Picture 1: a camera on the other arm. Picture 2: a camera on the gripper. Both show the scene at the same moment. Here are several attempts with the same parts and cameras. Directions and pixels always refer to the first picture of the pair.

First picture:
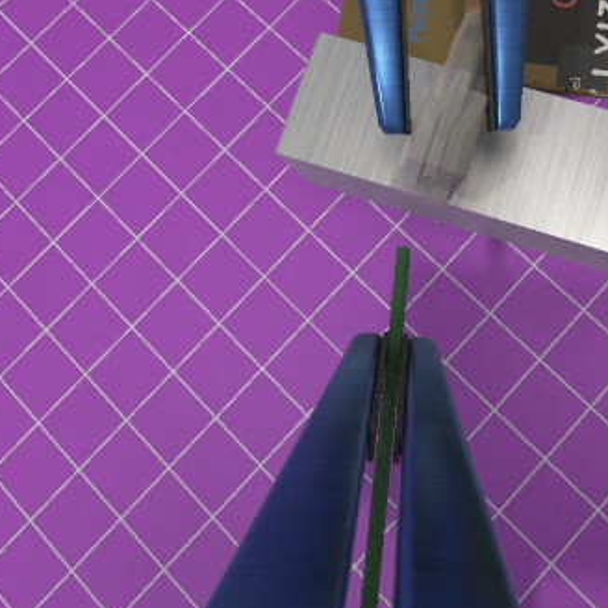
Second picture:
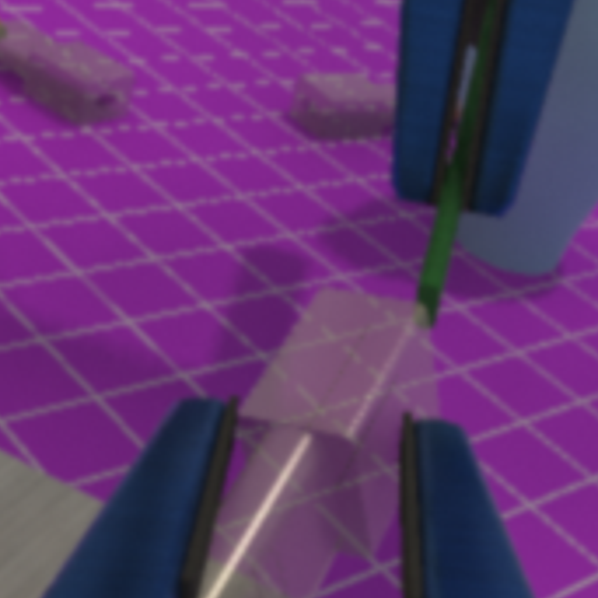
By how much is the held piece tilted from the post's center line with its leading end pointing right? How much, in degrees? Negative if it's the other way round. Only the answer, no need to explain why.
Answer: -11

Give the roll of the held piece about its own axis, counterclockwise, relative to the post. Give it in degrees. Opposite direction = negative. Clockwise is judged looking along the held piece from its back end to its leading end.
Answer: 11

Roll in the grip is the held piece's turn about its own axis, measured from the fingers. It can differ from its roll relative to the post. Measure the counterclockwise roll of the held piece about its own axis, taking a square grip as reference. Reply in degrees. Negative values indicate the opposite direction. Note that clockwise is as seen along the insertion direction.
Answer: 13

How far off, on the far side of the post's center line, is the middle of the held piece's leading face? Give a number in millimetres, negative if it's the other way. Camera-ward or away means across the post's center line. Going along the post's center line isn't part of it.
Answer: -4

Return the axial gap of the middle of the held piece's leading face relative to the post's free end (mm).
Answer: 12 mm

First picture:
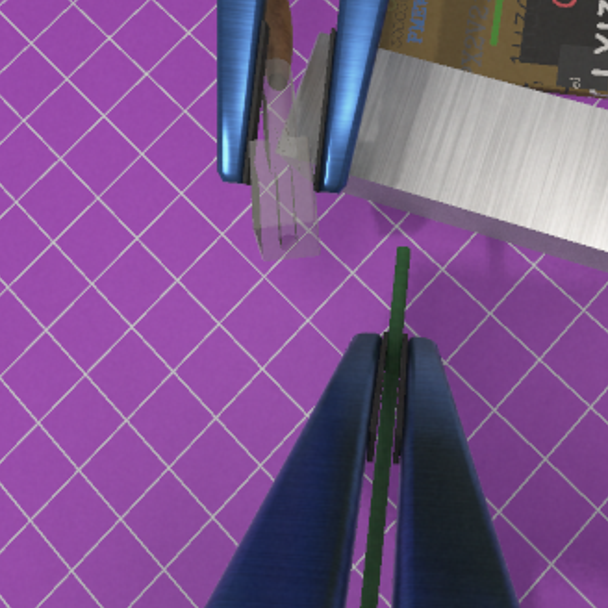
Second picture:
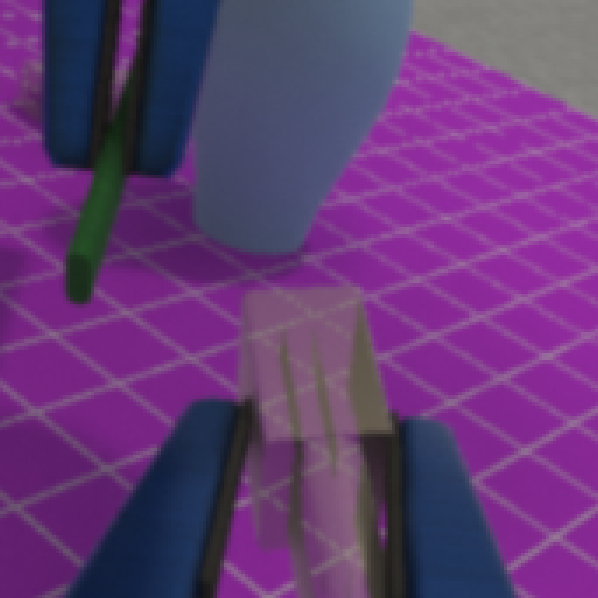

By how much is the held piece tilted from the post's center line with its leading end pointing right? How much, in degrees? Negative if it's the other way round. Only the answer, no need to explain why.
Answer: 13

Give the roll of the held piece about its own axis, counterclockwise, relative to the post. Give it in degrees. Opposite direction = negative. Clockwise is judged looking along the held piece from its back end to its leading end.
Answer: 0

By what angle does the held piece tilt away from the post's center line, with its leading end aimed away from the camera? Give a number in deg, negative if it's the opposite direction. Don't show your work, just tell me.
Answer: -2

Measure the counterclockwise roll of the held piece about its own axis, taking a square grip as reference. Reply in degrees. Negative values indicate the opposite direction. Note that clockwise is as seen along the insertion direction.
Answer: 0

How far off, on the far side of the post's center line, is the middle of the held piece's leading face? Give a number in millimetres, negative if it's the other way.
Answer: 6

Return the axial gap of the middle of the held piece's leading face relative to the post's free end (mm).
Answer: 1 mm

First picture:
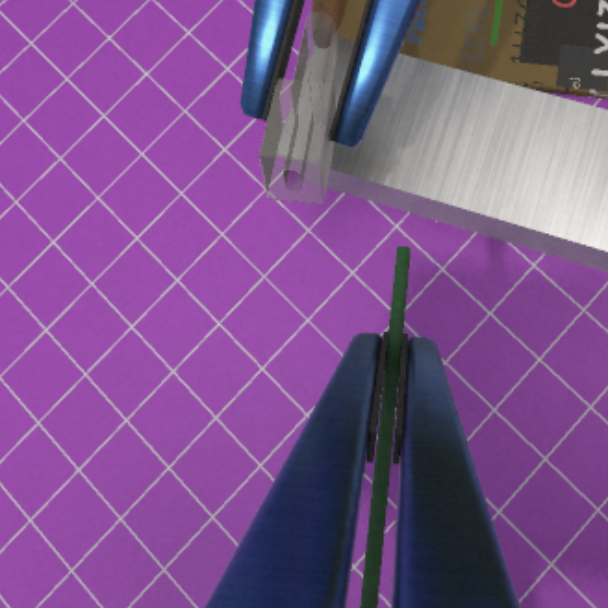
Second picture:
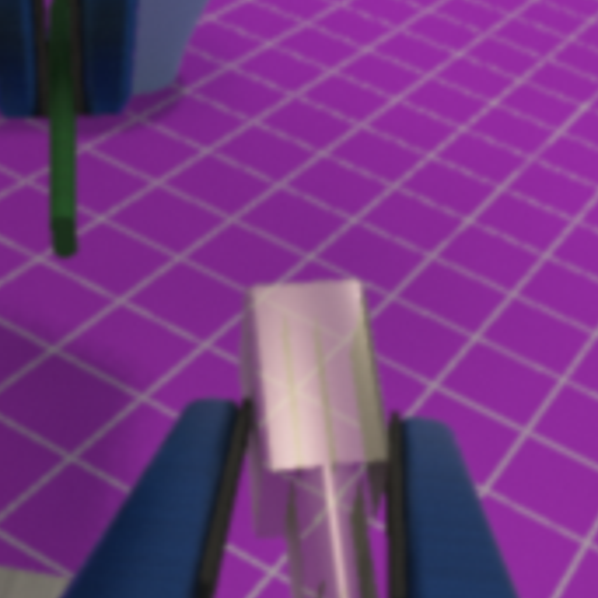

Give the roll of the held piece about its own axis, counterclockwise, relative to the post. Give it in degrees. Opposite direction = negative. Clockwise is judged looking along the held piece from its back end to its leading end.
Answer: 0

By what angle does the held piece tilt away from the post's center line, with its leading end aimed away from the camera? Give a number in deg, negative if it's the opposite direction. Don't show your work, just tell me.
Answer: -6

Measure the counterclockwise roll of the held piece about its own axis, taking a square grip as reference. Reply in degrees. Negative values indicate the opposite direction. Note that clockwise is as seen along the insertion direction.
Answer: -2

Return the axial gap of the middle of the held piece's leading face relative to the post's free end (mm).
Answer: 12 mm
